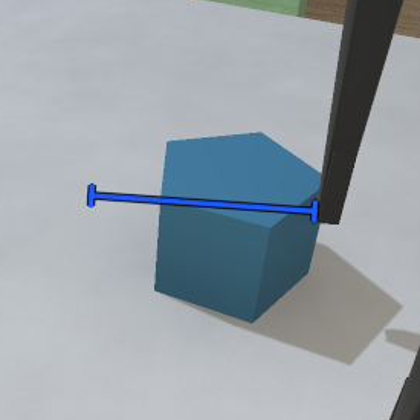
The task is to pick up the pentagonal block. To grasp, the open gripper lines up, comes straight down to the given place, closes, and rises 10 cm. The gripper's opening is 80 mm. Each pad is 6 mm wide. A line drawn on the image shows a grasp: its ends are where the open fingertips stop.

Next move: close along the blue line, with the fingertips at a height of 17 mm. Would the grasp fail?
No
